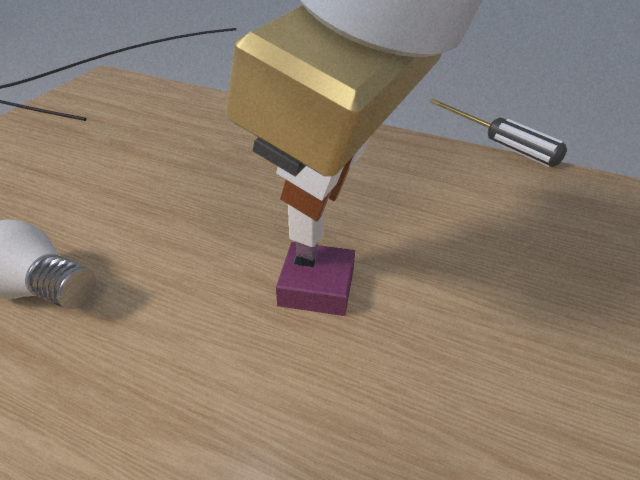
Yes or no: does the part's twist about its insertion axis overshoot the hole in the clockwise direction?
Yes
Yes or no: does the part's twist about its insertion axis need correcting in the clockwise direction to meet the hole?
No
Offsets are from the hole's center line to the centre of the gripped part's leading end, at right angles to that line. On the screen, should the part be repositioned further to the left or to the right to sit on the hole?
It should be repositioned further to the left.
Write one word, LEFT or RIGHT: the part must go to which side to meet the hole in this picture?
LEFT
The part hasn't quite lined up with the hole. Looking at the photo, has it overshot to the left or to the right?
It has overshot to the right.
